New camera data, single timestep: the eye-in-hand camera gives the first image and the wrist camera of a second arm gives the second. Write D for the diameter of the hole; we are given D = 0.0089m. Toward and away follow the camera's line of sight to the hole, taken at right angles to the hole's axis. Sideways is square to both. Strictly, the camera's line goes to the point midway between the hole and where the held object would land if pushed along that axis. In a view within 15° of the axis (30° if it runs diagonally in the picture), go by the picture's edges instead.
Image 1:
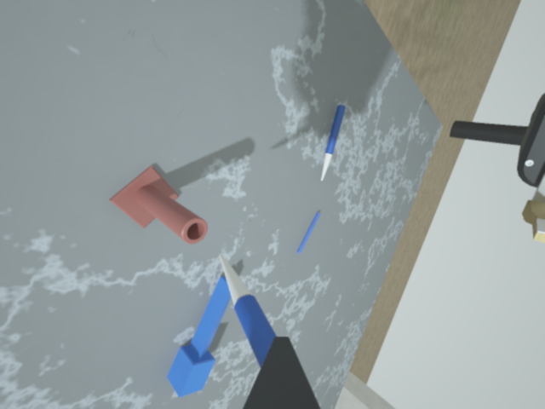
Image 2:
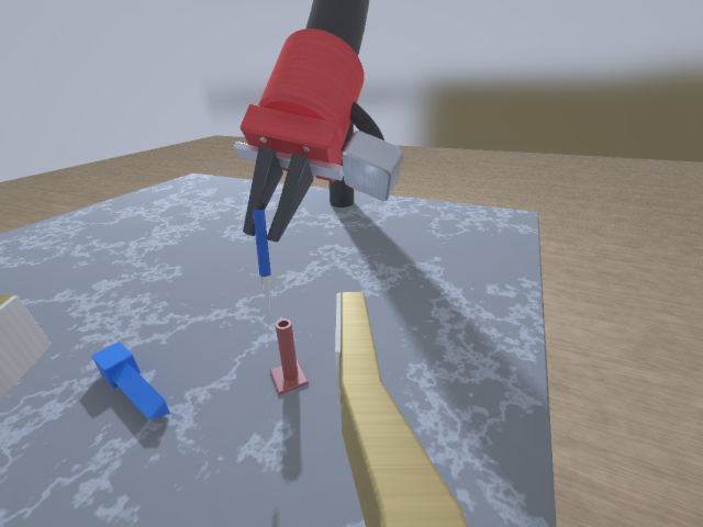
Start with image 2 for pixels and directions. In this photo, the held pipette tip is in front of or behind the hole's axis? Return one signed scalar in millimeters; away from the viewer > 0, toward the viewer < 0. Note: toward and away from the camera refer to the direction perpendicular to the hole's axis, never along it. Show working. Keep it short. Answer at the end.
Image 2: leading end at (269, 312), hole at (283, 323)
Image 1: leading end at (221, 256), hole at (195, 231)
Let g be the gap along the axis, d the offset away from image 2's camera, and s the offset to the right in image 2
s ≈ -9.5 mm
In image 2 it looks 10.8 mm out along the axis: 0.79 g + 0.61 d + 0.01 s = 10.8
In image 1 it looks 2.1 mm across the axis (down is positive): 0.95 d - 0.3 s = 2.1
Solving: g = 14.4 mm, d = -0.8 mm
Final answer: -0.8
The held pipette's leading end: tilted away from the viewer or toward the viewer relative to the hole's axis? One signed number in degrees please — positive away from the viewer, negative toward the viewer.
-18
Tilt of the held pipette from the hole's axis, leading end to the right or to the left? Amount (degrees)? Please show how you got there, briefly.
Leading end at (269, 312)
50 mm back along its center line: (262, 249)
If it were straight, that would be at (259, 256)
The difference has a component of 3.4 px to the right
At about 1.39 px/mm, that's 3.4 / 1.39 = 2.4 mm
Its rear end leans asin(2.4 / 50) = 3° that way, so its leading end points to the left
Final answer: 3 deg left
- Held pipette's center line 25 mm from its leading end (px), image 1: (240, 293)
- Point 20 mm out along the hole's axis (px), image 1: (219, 248)
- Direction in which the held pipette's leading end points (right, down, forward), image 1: [-0.47, -0.45, 0.76]
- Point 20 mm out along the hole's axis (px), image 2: (280, 303)
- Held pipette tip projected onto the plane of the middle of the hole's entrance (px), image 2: (271, 326)
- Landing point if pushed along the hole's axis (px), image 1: (205, 243)
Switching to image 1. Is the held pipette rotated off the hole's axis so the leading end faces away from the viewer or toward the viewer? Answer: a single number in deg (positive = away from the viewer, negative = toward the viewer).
8
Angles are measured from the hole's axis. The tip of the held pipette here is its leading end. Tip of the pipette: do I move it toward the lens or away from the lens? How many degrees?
Toward the lens, 8°
